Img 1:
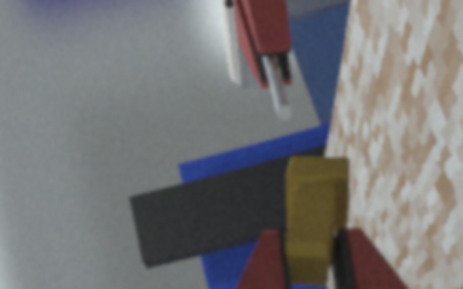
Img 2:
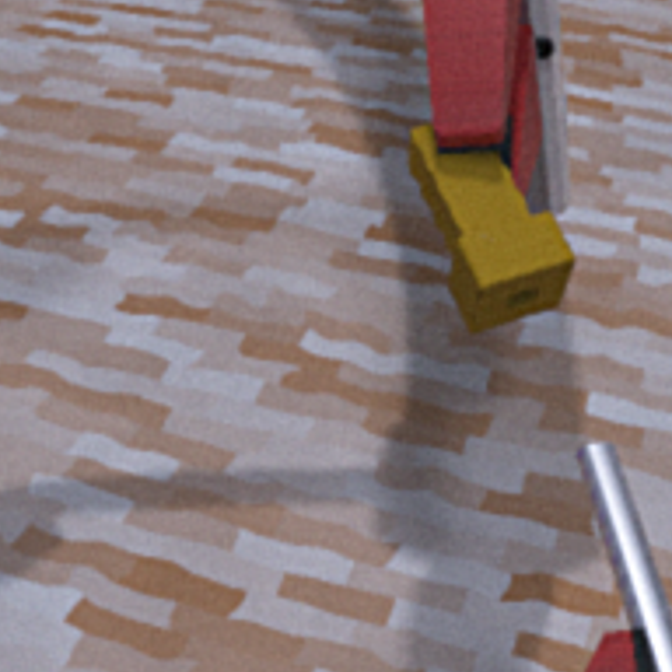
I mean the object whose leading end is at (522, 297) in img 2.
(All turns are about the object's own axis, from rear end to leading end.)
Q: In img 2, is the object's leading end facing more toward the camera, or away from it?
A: toward
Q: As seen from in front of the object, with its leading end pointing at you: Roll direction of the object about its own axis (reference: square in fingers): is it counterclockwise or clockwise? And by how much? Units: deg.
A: clockwise, 7°
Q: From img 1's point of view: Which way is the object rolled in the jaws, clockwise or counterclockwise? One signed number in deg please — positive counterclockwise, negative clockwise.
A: 7
